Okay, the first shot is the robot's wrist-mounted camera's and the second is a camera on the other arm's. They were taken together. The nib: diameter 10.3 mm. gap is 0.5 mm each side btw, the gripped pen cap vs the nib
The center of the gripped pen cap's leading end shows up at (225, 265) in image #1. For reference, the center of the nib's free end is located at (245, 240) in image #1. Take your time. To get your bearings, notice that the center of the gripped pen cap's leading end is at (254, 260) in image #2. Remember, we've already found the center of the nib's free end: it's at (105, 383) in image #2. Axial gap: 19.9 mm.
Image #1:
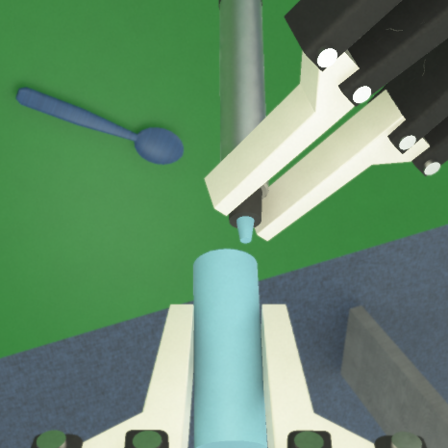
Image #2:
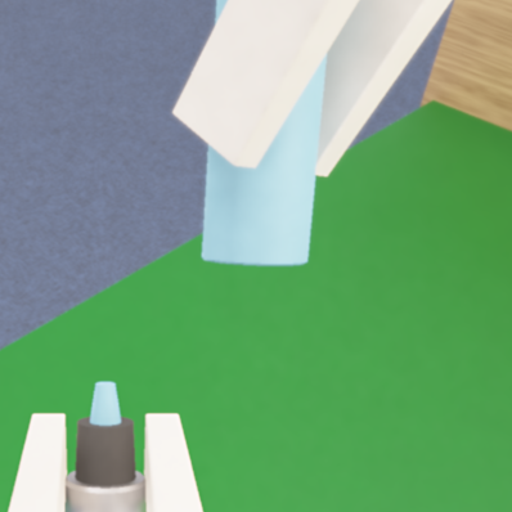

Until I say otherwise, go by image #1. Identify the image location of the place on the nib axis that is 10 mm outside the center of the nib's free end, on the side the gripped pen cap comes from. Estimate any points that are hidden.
(246, 272)
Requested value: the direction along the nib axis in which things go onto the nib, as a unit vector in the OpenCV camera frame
[0.00, -0.92, 0.38]
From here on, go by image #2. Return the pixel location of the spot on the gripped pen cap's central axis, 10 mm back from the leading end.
(259, 188)
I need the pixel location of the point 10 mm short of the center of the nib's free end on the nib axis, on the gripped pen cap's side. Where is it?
(105, 321)
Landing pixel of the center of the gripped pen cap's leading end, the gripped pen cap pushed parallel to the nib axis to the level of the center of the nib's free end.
(248, 396)
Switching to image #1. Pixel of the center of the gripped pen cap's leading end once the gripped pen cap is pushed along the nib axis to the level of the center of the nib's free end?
(224, 193)
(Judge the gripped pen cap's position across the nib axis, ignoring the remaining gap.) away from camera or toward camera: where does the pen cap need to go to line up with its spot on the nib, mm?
away from camera, 23.4 mm
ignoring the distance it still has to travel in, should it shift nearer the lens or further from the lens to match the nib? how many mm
further from the lens, 23.4 mm
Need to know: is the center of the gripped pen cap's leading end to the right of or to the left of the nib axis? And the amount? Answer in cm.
Left, 0.54 cm
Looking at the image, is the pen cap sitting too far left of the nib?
Yes
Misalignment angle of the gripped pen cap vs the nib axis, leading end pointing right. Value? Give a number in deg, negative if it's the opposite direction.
-1
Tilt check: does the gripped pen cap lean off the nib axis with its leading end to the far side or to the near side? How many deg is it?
Far side, 3°
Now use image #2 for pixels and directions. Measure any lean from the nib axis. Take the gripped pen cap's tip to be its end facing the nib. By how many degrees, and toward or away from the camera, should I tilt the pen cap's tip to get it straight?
3 degrees, toward the camera.
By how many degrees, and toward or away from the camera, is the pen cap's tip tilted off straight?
3 degrees, away from the camera.
